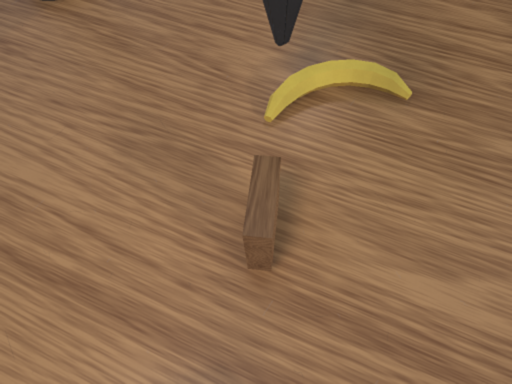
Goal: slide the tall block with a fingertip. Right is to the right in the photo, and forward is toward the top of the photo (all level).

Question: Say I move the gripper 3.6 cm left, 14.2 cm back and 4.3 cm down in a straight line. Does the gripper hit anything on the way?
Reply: Yes.
